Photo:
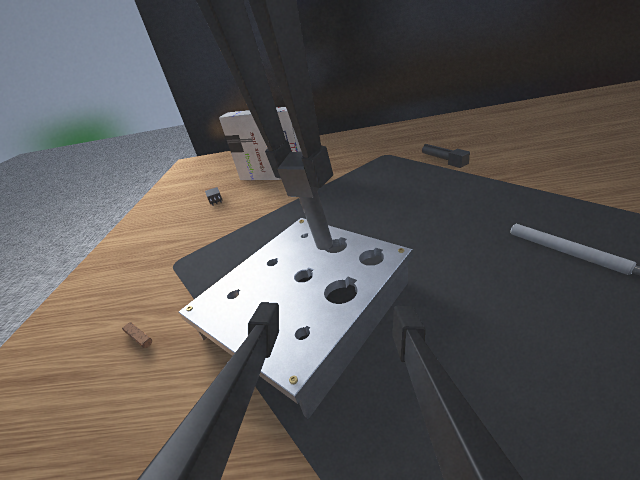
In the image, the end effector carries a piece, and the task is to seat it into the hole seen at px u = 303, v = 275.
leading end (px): (324, 243)
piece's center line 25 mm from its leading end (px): (314, 213)
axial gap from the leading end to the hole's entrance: 25.0 mm
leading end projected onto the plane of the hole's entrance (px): (330, 273)
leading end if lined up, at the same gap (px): (295, 246)

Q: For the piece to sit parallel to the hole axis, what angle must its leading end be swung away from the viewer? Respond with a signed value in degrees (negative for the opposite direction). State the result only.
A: -8

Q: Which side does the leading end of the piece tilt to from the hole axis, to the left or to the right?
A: right

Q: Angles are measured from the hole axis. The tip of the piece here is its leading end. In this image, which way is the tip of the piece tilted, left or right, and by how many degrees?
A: Right, 5 degrees

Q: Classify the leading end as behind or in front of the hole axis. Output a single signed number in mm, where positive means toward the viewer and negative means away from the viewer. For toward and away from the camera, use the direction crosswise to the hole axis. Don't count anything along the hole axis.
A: 4.5

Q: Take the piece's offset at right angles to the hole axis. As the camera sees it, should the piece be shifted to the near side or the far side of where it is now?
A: the far side

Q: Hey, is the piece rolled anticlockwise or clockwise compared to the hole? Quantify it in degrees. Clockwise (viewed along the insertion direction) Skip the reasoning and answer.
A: 15° anticlockwise
